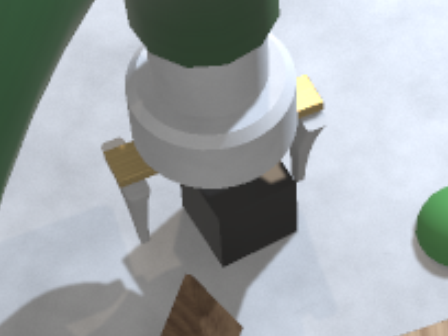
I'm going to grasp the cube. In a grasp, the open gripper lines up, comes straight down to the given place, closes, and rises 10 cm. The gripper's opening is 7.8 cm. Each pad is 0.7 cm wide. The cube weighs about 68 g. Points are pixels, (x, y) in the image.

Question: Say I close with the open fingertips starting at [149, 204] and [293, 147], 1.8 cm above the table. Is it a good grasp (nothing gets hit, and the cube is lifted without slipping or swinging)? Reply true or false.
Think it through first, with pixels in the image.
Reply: Way in: clear.
The fingers overlap it by 2.4 cm from their tips.
Width at the pads: 4.2 cm
Once gripped, the pads press on it head-on.
Weight: about 68 g
Center of mass: [238, 194], 1.7 cm horizontally from the middle of where it's gripped
The pads can hold that.
Answer: true
